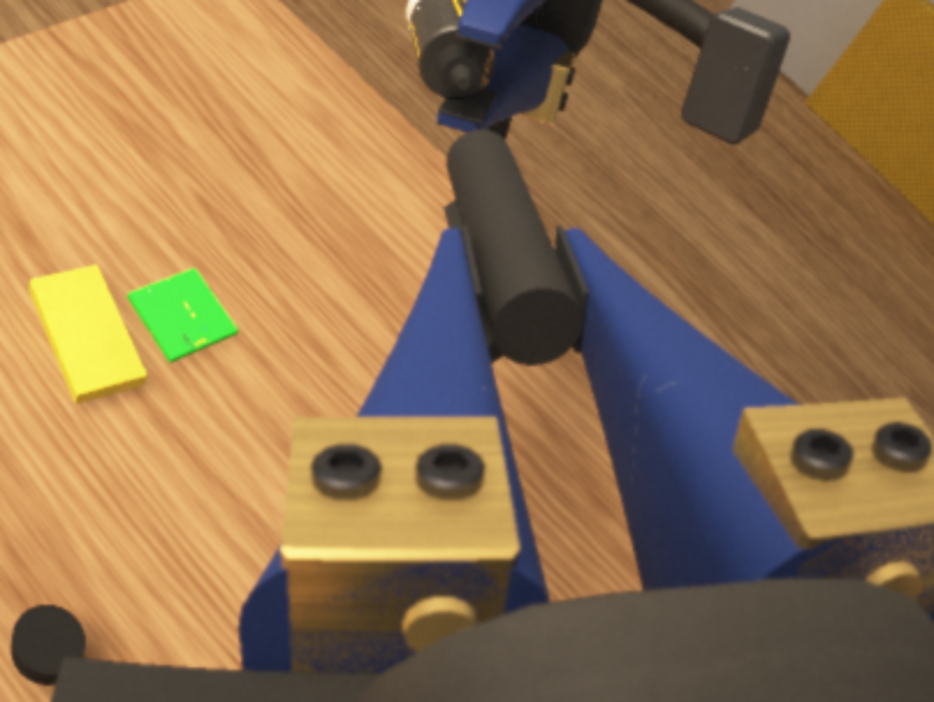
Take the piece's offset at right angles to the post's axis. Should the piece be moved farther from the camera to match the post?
No
